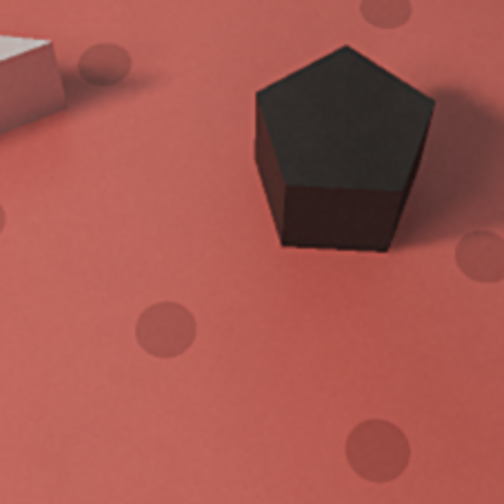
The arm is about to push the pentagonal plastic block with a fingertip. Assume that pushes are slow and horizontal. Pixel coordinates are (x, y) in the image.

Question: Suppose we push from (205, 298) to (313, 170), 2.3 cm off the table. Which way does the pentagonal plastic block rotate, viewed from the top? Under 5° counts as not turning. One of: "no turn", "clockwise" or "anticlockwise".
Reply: no turn
